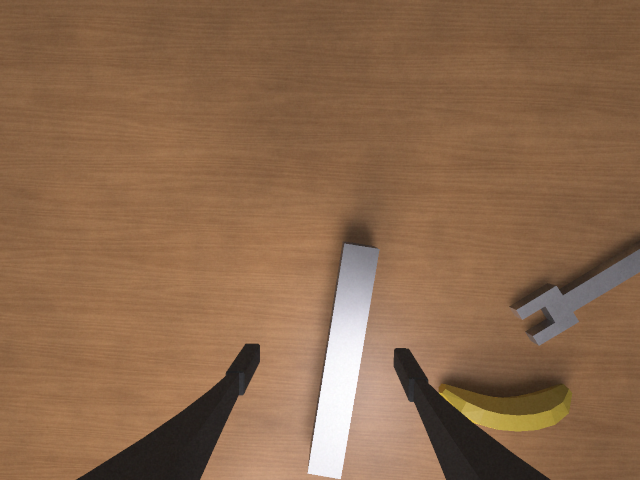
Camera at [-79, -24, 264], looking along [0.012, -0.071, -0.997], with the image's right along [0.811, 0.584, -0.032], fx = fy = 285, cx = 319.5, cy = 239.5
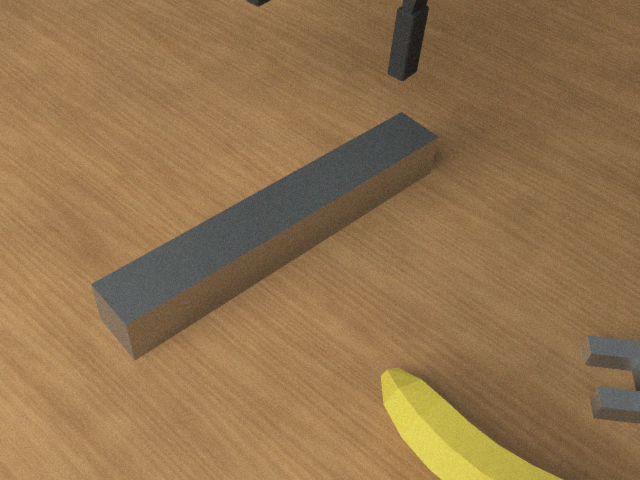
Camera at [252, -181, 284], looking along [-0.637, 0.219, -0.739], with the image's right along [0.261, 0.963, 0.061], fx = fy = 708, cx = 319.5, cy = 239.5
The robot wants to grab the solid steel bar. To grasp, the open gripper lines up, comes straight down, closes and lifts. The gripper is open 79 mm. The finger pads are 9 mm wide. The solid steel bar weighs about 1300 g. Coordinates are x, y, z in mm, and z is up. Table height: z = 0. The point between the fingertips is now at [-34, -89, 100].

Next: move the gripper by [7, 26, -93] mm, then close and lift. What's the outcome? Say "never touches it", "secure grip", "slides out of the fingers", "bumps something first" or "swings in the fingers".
swings in the fingers

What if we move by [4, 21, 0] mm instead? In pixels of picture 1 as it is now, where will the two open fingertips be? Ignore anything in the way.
[285, 329] and [420, 333]

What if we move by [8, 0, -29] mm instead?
[279, 341] and [393, 344]

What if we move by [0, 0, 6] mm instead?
[257, 358] and [395, 362]

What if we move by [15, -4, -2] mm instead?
[276, 370] and [408, 375]

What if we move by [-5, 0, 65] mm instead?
[207, 428] and [424, 437]

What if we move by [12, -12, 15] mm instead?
[259, 396] and [405, 401]

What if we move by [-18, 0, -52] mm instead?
[257, 308] and [359, 311]

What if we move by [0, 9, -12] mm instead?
[272, 333] and [397, 337]
